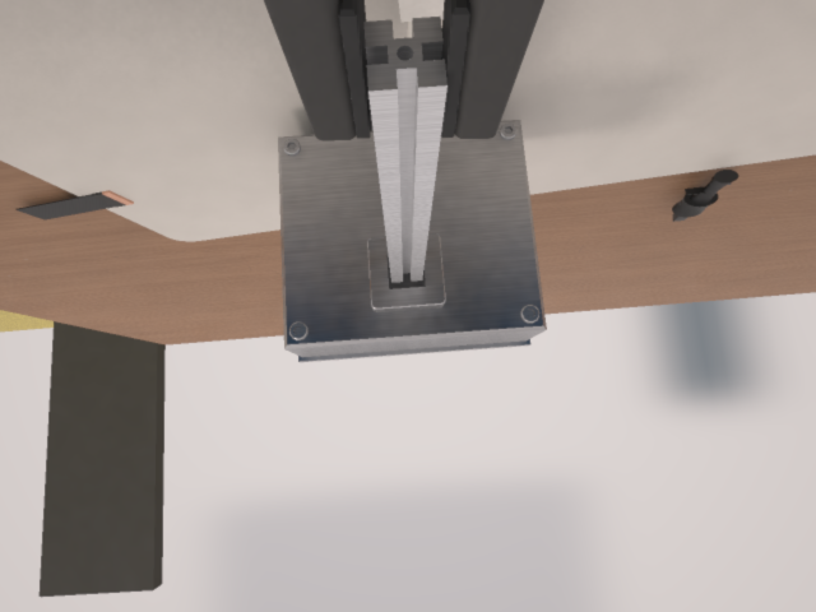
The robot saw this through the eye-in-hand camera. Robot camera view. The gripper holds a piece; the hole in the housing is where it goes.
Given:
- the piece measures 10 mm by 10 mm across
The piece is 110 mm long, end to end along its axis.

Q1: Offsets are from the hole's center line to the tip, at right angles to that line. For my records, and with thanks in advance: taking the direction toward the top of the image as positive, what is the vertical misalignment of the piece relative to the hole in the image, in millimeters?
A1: +1 mm
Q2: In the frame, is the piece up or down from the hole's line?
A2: It's up from the line in the frame.
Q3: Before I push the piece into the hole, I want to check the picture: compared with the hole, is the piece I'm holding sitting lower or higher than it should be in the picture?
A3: higher
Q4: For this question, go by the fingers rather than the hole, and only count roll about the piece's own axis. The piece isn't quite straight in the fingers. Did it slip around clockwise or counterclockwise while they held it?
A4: It slipped around counterclockwise, 4 degrees.
